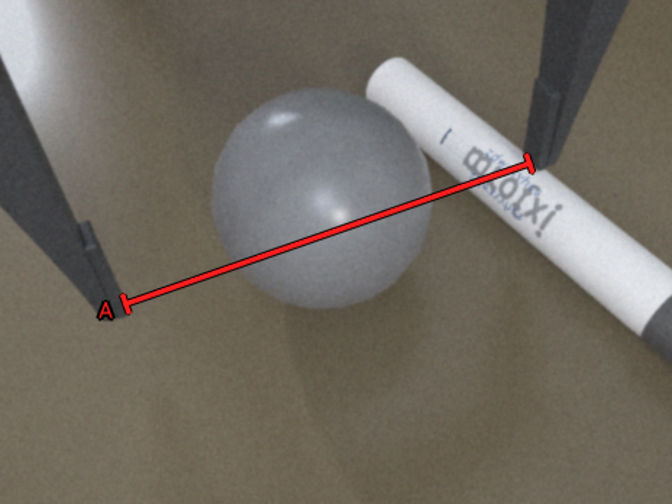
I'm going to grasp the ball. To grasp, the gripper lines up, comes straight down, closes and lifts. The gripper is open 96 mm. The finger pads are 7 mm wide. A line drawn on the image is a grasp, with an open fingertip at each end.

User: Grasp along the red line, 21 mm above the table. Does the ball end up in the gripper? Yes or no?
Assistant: Yes
